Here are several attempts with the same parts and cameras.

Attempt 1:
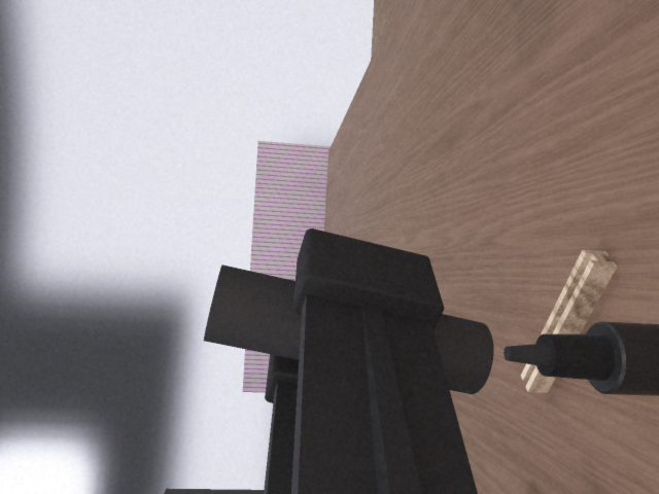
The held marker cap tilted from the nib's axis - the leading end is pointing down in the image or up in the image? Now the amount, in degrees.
9° down
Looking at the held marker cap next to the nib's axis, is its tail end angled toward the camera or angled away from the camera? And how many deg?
5° toward
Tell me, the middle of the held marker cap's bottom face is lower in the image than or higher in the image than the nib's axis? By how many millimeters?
1 mm lower
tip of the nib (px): (506, 353)
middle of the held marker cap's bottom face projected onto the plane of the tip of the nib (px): (517, 359)
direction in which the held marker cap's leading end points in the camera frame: [0.96, 0.23, 0.15]

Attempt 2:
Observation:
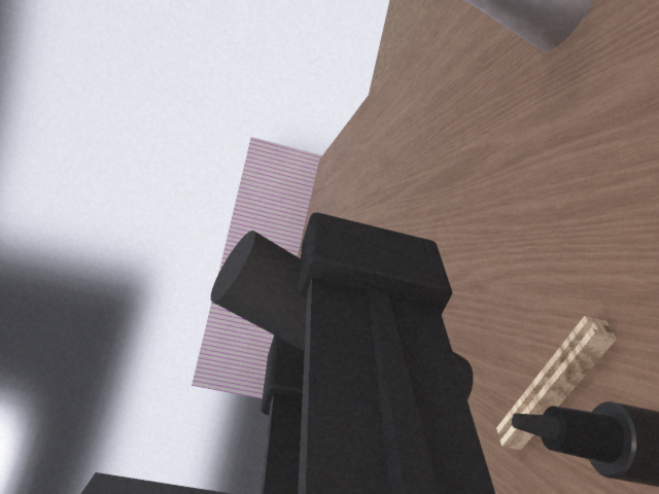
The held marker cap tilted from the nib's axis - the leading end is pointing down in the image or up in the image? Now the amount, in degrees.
14° down
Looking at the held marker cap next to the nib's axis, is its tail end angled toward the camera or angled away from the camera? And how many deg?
16° toward
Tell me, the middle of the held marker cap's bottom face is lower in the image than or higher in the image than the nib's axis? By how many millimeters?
4 mm higher
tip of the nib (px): (515, 420)
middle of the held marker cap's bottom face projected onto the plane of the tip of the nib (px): (504, 399)
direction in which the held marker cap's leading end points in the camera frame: [0.79, 0.50, 0.35]

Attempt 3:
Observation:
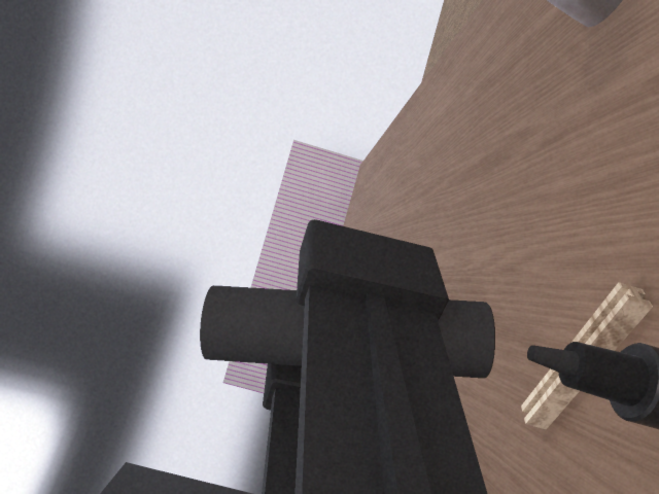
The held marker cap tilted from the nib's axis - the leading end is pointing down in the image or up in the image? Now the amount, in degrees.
12° up
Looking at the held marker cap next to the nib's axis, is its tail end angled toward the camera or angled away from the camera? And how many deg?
8° away
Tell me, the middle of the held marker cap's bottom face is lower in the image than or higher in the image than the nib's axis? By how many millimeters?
0 mm
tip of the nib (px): (530, 352)
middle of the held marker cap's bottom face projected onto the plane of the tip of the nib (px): (531, 352)
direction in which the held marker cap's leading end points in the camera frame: [1.00, 0.06, -0.04]

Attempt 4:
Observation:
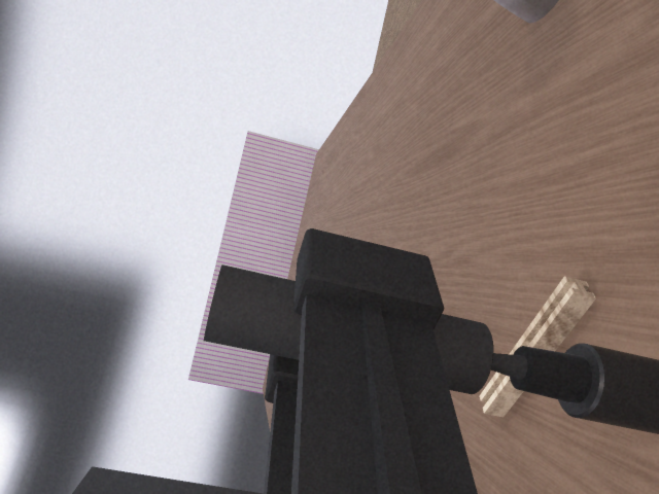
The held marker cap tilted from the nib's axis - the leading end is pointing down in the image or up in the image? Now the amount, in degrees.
0°
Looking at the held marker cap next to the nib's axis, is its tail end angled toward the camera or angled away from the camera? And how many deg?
0°
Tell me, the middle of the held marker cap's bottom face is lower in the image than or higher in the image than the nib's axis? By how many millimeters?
0 mm
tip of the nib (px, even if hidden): (482, 359)
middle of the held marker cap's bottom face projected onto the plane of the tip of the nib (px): (482, 359)
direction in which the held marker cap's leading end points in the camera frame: [0.96, 0.23, 0.15]

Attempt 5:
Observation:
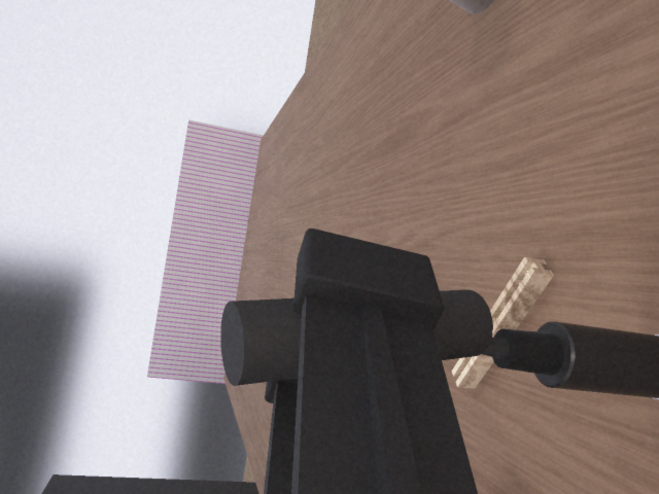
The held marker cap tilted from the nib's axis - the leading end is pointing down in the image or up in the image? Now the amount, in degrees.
10° up
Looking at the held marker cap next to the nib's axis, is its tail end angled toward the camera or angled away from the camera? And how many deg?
11° toward
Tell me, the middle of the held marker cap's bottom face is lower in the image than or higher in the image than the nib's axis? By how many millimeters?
5 mm higher
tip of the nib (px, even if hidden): (469, 344)
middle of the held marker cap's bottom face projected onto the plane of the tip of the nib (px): (480, 324)
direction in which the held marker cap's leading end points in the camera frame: [0.89, 0.00, 0.45]

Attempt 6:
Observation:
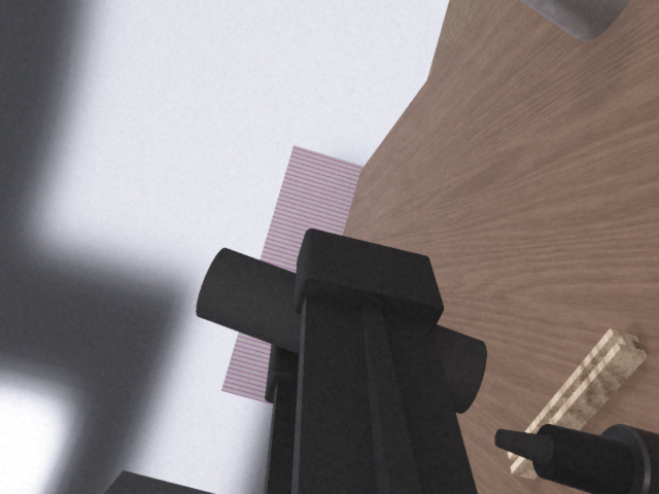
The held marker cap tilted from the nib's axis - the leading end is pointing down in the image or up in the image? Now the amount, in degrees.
5° down
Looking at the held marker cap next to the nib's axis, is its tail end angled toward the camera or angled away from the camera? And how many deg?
6° away
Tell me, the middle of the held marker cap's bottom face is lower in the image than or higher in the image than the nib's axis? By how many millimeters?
10 mm higher
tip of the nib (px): (498, 437)
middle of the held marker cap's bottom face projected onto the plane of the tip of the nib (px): (483, 380)
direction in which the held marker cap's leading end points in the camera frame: [0.94, 0.34, -0.04]

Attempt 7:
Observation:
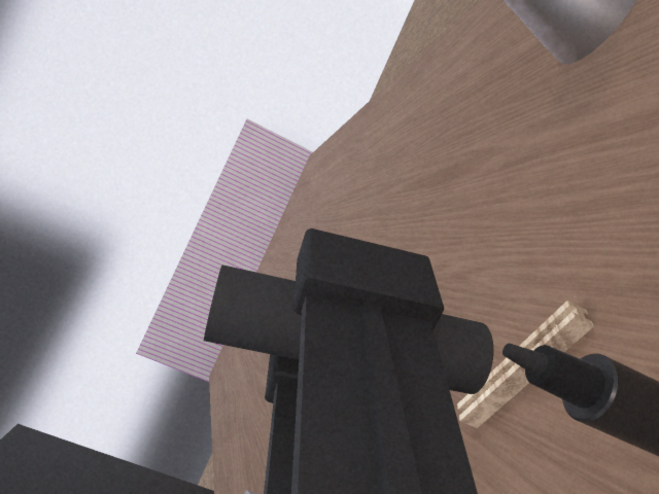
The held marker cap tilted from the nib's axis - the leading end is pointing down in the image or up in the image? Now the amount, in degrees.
11° up
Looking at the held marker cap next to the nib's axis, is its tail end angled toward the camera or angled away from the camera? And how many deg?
4° away
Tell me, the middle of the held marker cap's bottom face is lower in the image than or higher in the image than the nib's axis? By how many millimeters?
5 mm lower
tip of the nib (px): (507, 349)
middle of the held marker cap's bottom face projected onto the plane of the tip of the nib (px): (505, 371)
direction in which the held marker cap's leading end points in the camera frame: [0.96, 0.23, 0.15]

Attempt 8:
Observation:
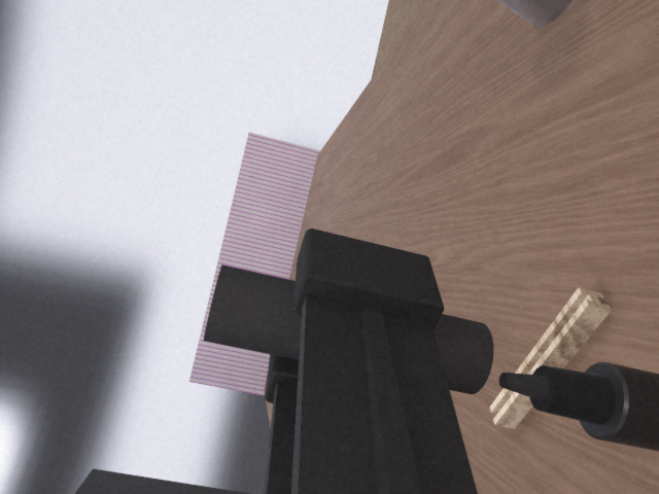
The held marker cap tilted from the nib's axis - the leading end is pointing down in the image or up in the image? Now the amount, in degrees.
0°
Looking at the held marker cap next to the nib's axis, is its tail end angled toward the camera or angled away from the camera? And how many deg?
0°
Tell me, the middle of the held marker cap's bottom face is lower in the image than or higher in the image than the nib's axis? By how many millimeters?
3 mm higher
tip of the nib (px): (503, 379)
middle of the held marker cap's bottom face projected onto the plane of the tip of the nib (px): (497, 362)
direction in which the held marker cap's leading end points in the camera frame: [0.96, 0.23, 0.15]
